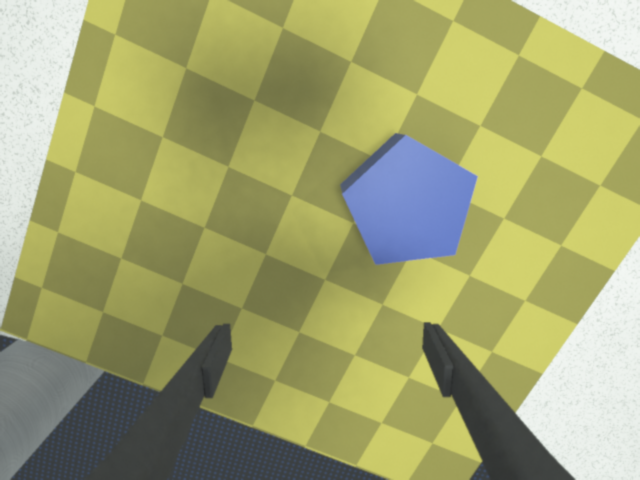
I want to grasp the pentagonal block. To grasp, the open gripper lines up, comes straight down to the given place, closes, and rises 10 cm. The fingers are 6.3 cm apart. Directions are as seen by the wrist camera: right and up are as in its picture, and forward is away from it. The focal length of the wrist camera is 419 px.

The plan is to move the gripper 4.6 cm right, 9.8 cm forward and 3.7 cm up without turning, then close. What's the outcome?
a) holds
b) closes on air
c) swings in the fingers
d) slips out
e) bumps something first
a

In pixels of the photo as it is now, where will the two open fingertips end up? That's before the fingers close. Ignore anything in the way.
[349, 231] and [461, 230]

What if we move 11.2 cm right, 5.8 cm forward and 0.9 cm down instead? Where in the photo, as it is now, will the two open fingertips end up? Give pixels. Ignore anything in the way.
[495, 326] and [631, 326]

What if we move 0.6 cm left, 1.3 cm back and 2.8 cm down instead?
[202, 439] and [413, 439]
